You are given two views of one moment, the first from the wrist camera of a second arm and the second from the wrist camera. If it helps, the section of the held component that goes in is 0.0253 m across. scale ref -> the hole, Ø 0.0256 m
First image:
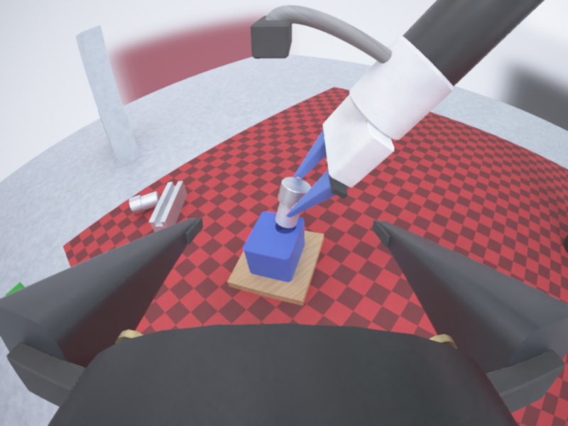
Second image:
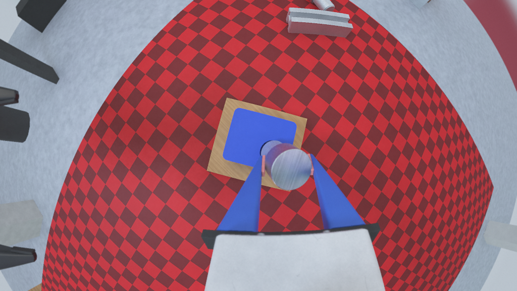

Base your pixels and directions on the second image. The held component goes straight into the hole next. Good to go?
Not yet. Tilt the held component's rear end 9° left and 17° up in the image, pivoting on its tip. Then guide it straight in.
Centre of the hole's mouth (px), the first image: [285, 225]
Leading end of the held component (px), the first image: [285, 222]
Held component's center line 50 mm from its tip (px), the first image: [296, 186]
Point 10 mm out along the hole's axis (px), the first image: [285, 219]
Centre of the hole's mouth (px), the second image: [272, 152]
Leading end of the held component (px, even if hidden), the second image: [273, 152]
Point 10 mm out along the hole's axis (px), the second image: [273, 152]
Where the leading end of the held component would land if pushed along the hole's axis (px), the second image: [272, 152]
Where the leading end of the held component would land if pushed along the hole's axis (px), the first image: [285, 225]
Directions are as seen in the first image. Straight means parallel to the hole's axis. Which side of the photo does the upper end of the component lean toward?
The right.
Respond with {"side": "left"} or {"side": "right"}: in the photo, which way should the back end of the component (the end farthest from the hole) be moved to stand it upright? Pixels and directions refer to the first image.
{"side": "left"}
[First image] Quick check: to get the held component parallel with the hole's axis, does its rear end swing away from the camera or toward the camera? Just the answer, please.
Toward
